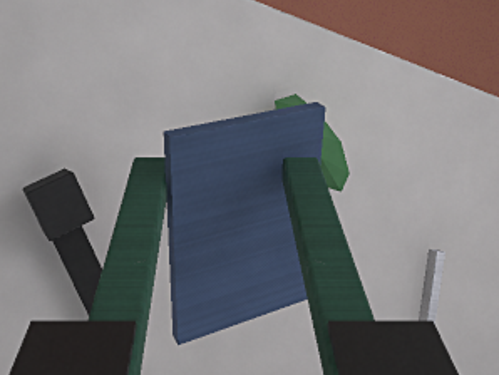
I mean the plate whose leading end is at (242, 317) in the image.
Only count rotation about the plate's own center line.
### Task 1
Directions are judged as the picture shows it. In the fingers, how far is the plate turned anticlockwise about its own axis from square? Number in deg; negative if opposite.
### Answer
26
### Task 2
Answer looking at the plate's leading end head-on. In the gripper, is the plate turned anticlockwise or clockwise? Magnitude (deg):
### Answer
Clockwise, 26°
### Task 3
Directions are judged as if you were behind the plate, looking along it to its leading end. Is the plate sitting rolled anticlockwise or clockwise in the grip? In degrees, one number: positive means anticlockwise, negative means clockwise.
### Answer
26
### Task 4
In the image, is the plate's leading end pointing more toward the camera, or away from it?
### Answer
Away
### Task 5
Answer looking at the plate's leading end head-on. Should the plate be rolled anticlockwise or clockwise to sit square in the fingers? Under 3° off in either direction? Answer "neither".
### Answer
Anticlockwise
